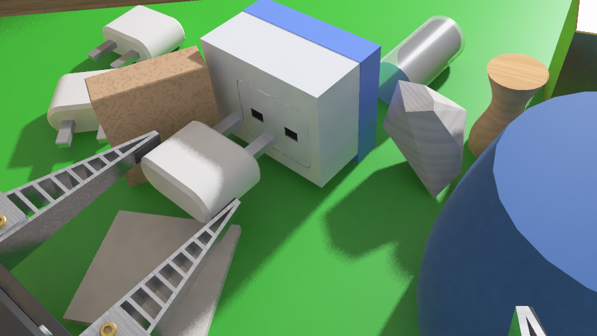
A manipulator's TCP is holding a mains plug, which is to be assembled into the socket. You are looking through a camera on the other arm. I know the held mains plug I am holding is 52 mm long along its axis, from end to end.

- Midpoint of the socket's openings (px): x=273, y=124
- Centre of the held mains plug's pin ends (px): x=255, y=126
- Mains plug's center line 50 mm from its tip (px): x=175, y=189
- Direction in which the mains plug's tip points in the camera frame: [0.66, -0.58, 0.48]
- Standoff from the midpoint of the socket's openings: 5 mm
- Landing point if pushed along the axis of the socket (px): x=262, y=120
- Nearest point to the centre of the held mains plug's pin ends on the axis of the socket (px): x=266, y=130
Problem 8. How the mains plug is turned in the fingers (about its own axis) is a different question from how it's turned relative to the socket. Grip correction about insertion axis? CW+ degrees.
+17°
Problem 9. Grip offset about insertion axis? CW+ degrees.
-17°
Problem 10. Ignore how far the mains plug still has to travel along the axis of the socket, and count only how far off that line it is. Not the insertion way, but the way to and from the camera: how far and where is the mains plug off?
6 mm too far from the camera
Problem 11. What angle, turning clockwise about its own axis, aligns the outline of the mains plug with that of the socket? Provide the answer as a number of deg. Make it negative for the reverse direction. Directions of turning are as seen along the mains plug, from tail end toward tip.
0
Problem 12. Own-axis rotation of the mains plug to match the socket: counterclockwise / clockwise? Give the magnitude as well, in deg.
0°
